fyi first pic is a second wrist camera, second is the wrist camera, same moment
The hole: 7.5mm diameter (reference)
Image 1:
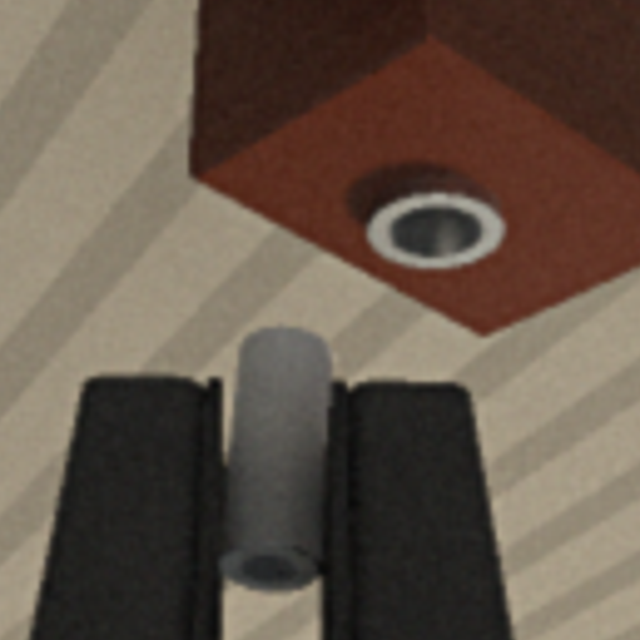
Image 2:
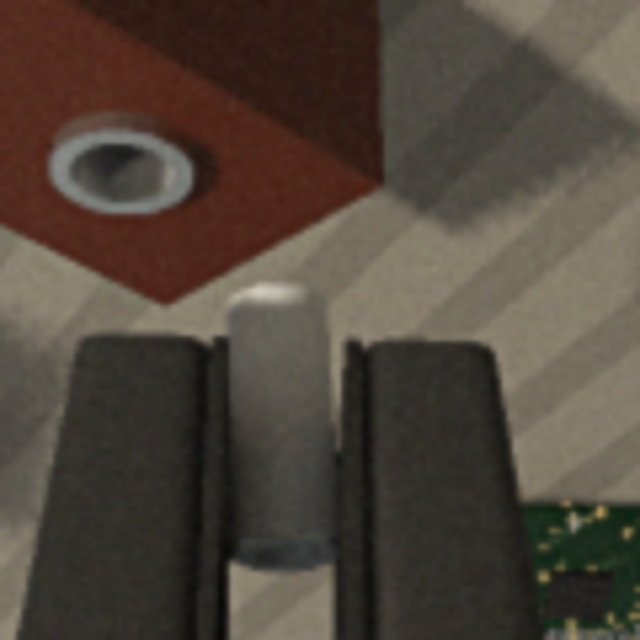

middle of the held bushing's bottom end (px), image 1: (286, 353)
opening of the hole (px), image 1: (435, 232)
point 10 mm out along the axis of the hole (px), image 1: (441, 345)
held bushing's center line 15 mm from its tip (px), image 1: (271, 537)
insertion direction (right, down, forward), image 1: [0.03, -0.77, 0.64]
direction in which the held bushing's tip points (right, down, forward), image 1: [0.08, -0.71, 0.70]
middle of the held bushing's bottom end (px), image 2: (276, 307)
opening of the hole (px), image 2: (121, 173)
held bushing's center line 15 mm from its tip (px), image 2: (285, 519)
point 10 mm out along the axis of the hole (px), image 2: (110, 291)
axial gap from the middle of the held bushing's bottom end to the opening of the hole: 11 mm
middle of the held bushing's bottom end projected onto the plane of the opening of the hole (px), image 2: (279, 176)
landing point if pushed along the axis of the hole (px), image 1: (287, 229)
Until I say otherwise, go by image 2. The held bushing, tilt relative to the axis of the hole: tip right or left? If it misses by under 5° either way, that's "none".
none
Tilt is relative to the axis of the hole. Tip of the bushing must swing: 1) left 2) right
2
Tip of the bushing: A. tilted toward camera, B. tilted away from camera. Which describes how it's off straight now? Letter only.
A
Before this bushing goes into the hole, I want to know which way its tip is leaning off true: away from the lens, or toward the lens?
Toward the lens
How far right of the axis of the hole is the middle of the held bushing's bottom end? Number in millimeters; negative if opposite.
12
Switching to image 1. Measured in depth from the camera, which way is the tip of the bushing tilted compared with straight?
Away from the camera
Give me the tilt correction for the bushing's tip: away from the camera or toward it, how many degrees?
Toward the camera, 5°
